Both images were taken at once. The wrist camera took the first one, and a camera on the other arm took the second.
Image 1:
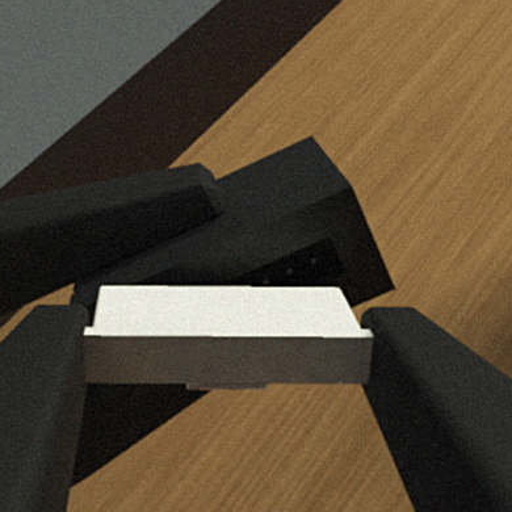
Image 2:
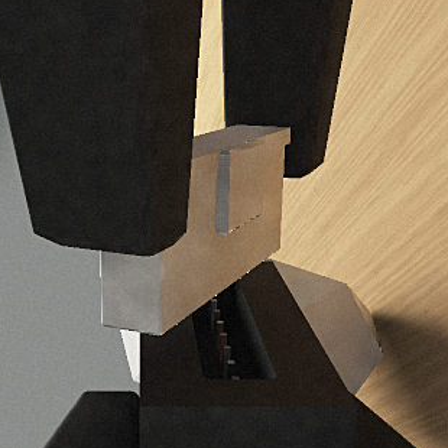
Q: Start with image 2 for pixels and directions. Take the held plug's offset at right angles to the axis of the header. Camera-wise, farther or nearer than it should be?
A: Nearer
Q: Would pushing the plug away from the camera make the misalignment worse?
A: No
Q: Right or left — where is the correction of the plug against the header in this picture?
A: Right
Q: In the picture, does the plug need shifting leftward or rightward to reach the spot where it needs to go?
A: It needs shifting rightward.
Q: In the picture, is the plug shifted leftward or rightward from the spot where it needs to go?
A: It's shifted leftward.
